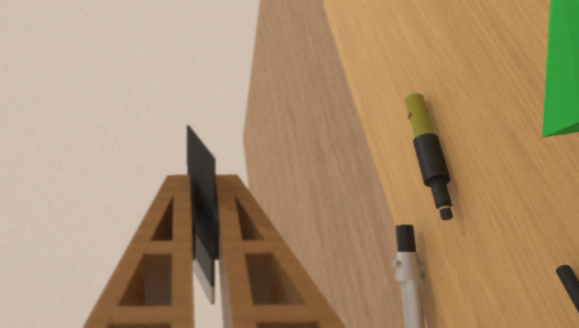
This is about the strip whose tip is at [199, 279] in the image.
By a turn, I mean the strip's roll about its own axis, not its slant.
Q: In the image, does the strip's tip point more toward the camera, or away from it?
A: away

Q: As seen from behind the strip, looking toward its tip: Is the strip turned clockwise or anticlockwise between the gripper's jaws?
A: anticlockwise

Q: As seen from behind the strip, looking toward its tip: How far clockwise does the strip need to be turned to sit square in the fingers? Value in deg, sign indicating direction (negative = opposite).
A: 16

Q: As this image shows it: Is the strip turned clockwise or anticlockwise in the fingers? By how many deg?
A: 16° anticlockwise
